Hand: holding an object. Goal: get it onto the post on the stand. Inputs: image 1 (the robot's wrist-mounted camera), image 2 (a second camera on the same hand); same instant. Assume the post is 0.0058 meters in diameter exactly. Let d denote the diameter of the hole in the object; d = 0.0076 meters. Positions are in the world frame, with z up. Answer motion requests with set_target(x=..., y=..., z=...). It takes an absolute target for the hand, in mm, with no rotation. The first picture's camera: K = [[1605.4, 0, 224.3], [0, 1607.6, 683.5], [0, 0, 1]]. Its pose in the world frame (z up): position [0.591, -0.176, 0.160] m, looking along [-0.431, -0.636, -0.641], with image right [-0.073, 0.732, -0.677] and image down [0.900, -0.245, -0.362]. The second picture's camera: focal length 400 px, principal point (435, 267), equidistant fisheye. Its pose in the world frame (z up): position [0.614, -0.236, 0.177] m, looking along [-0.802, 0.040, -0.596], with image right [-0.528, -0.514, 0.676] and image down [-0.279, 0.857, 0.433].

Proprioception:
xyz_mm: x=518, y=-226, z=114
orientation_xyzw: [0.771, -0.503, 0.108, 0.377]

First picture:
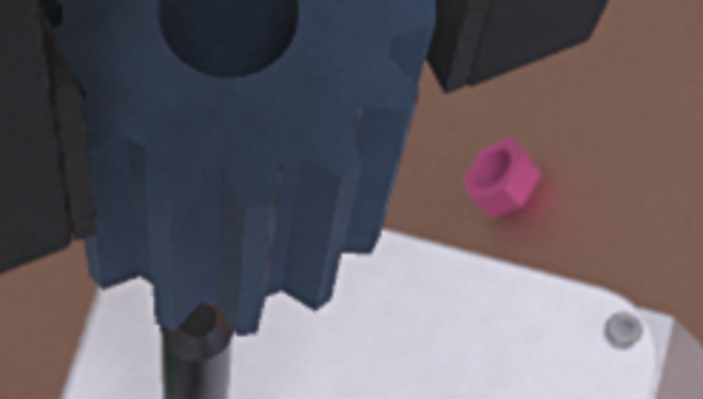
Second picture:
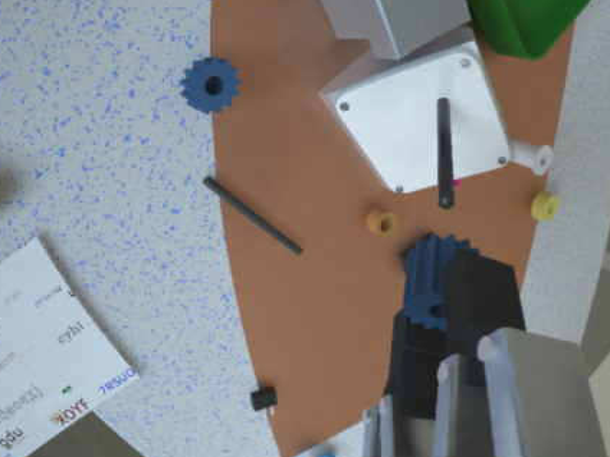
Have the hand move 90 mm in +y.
set_target(x=518, y=-136, z=114)

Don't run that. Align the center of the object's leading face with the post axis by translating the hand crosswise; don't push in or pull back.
set_target(x=519, y=-227, z=115)
